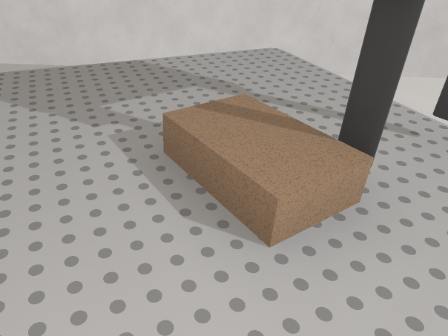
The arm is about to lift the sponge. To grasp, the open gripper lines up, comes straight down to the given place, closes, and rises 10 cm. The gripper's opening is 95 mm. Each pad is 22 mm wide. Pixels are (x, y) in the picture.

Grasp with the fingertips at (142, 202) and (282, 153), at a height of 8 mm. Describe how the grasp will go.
A finger hits the sponge on the way in.
